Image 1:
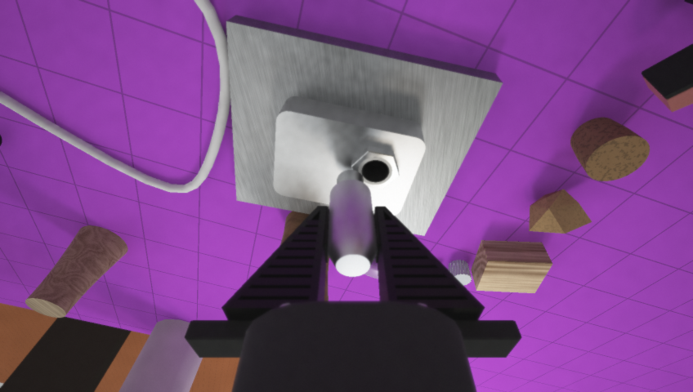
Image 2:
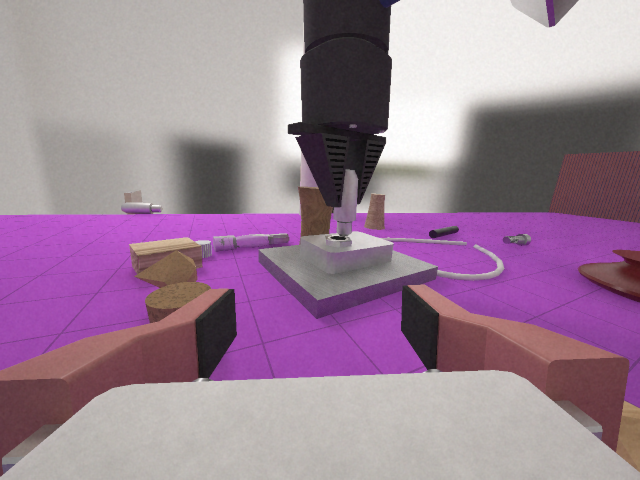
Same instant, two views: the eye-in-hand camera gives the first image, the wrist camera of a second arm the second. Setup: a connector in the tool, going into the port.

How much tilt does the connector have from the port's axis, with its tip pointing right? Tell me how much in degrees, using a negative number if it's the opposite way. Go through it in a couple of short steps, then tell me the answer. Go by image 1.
Tip at x=350, y=178
50 mm back along its center line: x=352, y=256
If it were straight, that would be at x=340, y=258
The difference has a component of 12.2 px right
At about 2.65 px/mm, that's 12.2 / 2.65 = 4.6 mm
Its back end leans asin(4.6 / 50) = 5° that way, so its tip points left
Final answer: -5

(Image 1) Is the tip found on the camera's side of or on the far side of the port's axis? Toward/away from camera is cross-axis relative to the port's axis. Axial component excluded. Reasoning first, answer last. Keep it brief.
Image 1: tip at x=350, y=178, port at x=375, y=171
Image 2: tip at x=344, y=234, port at x=338, y=238
Let g be the gap along the axis, d the offset away from image 1's camera, and s the offset to the right in image 1
s ≈ -12.2 mm
In image 1 it looks 3.7 mm out along the axis: 0.59 g + 0.81 d + 0.05 s = 3.7
In image 2 it looks 3.5 mm out along the axis: 0.97 g + 0.17 d - 0.18 s = 3.5
Solving: g = 0.5 mm, d = 5.0 mm
Final answer: far side

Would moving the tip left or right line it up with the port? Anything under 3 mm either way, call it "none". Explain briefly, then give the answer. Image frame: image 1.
Tip at x=350, y=178, port at x=375, y=171
Gap along the axis ≈ 0.6 mm
Pushed straight in, it lands at x=350, y=177
Its miss has a component of 24.8 px left
Scale that way ≈ 2.03 px/mm
Offset = 24.8 / 2.03 = 12.2 mm
Final answer: right
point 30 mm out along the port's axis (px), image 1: x=374, y=213
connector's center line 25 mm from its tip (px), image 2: x=345, y=206
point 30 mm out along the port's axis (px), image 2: x=341, y=201
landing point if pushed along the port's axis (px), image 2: x=344, y=235
